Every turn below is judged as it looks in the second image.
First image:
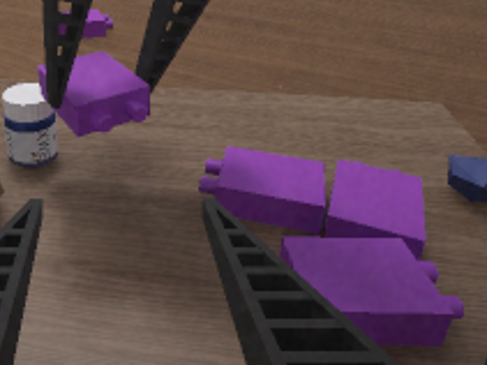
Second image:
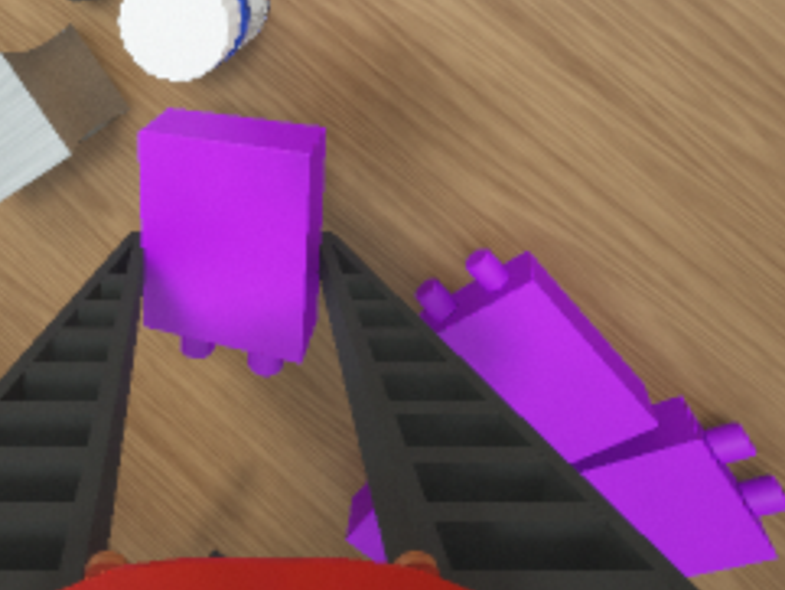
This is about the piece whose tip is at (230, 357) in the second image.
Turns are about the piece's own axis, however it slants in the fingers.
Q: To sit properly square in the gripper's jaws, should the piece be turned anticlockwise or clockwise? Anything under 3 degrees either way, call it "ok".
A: anticlockwise
